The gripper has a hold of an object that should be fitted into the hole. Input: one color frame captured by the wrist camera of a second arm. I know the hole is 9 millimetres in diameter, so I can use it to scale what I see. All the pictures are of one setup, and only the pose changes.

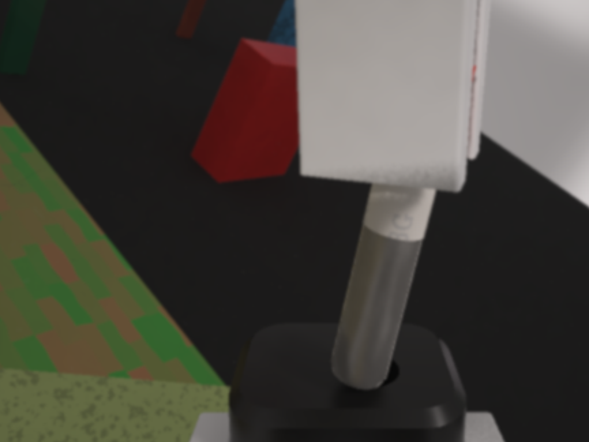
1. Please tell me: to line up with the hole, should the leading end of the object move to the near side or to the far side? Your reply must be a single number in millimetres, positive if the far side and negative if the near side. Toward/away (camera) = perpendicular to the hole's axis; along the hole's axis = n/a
3.6

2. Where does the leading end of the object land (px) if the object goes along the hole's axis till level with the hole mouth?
(357, 383)

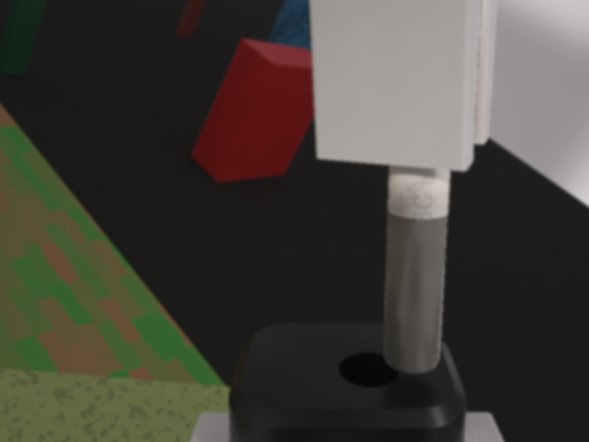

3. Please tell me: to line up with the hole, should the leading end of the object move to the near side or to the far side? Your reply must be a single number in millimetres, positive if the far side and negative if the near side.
1.2

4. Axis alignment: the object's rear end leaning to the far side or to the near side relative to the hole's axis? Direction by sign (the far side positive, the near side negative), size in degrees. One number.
4

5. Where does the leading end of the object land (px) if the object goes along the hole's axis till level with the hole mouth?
(410, 376)
